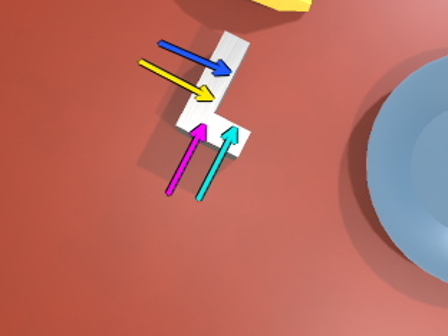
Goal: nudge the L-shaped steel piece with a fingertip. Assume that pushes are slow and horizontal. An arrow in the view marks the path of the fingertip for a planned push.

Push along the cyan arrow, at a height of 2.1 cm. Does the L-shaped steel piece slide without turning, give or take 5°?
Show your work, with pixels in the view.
The push goes from [198, 198] to [234, 129].
In the view, it goes mostly up.
The center of mass is at [215, 102].
The push's line passes right of the center of mass.
Pushing up, right of the center of mass, turns it counterclockwise.
Answer: No.
